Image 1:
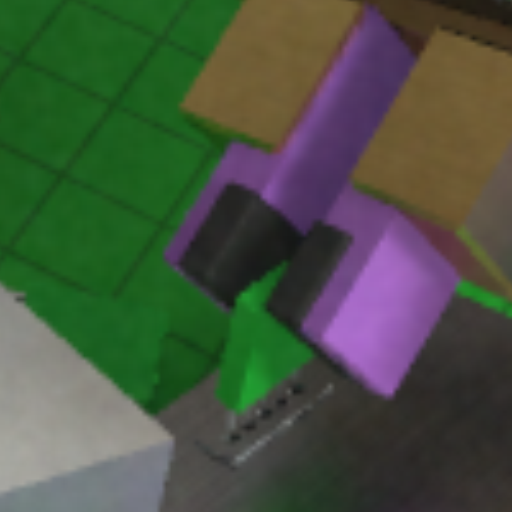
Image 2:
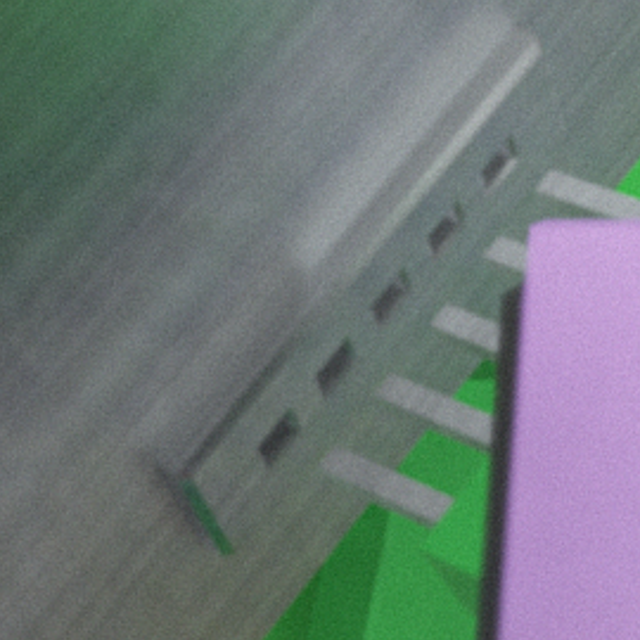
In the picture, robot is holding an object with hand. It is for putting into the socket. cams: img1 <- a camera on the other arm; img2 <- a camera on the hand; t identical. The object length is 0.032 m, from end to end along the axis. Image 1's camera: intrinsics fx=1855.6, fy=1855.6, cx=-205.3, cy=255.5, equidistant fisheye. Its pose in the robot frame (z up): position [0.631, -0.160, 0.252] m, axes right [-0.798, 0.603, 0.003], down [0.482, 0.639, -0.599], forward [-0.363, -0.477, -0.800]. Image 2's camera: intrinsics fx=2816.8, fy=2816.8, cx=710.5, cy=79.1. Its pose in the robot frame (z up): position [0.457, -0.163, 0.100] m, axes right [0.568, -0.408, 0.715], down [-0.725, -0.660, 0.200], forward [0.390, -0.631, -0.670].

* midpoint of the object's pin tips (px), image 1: (262, 402)
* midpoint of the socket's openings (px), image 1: (265, 413)
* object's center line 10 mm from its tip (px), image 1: (272, 363)
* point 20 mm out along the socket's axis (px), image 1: (250, 307)
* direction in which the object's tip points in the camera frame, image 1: [0.06, 0.63, 0.78]
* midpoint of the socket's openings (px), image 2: (391, 299)
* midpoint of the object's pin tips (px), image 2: (443, 322)
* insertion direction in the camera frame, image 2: [-0.82, -0.46, 0.34]
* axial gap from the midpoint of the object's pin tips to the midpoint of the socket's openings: 2.3 mm
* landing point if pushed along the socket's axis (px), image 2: (396, 293)
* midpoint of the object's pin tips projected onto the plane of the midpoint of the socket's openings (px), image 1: (263, 414)
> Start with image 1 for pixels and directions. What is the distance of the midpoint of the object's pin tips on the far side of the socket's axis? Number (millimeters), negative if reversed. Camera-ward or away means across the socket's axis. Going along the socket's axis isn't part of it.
-0.2
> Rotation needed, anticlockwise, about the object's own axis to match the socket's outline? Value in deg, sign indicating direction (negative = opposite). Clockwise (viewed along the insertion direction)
+0.9
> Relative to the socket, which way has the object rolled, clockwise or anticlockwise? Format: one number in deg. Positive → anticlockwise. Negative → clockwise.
-0.9
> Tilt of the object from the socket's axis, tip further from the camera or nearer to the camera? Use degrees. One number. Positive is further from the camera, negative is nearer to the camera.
+17.1
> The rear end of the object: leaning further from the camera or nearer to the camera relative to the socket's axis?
nearer
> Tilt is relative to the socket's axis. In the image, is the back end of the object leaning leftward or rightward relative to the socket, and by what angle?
Rightward, 12.7°
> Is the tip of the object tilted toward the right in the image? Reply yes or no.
no
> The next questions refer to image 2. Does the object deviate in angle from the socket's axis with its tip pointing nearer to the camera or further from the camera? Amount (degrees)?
further, 19.9°
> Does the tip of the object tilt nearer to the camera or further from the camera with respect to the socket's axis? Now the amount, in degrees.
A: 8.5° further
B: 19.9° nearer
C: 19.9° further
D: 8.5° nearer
C
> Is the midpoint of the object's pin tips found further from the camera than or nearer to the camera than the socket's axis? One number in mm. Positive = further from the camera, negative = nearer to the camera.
+0.1
